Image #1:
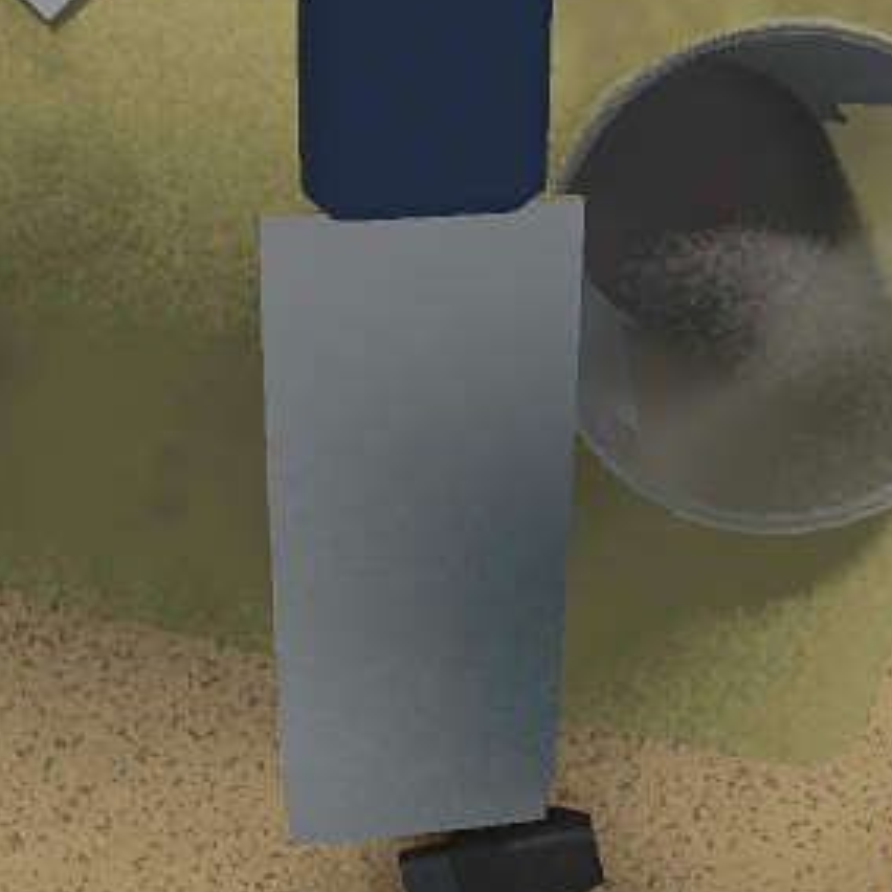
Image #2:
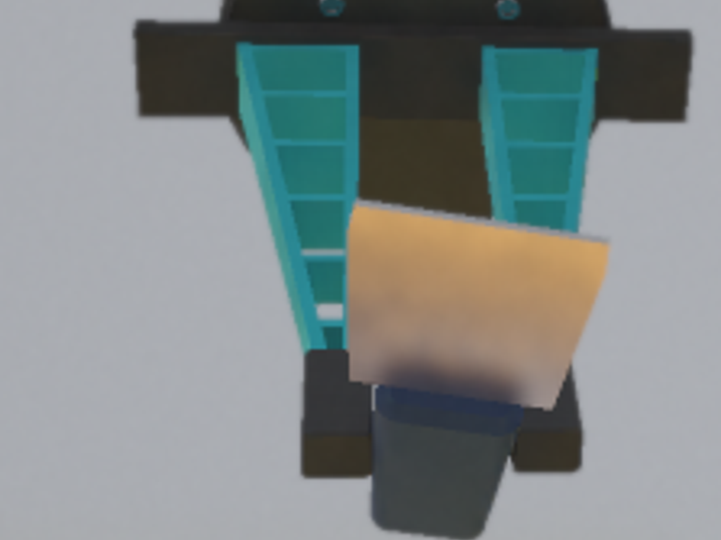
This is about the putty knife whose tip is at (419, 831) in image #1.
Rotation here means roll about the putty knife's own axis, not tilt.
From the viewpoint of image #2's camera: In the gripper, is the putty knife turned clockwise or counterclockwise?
Clockwise

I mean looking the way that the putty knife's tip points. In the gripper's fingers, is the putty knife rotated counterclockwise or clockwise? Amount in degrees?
Counterclockwise, 9 degrees

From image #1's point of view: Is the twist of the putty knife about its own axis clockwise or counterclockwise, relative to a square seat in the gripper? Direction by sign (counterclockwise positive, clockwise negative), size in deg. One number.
+9

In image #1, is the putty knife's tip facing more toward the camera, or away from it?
Away

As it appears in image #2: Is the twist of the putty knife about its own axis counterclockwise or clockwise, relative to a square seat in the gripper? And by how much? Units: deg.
Clockwise, 9 degrees
